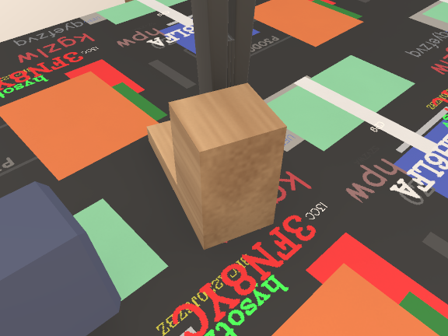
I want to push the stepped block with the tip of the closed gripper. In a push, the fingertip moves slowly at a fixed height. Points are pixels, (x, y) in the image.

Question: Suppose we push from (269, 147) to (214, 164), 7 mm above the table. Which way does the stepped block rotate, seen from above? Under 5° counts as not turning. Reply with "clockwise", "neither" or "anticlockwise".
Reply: anticlockwise
